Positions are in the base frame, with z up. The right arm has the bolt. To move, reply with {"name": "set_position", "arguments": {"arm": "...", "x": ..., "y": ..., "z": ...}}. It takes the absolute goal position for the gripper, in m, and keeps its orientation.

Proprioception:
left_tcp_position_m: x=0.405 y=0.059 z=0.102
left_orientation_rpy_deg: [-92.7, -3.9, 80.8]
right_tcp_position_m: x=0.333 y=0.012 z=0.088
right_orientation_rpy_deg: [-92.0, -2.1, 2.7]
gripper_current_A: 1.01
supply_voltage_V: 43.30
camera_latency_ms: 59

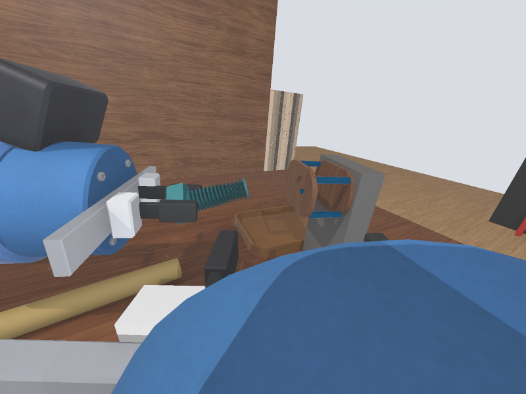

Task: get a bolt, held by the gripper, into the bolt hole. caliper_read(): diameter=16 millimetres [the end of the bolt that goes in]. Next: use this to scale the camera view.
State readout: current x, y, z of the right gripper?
x=0.333 y=0.012 z=0.088
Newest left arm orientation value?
[-92.7, -3.9, 80.8]
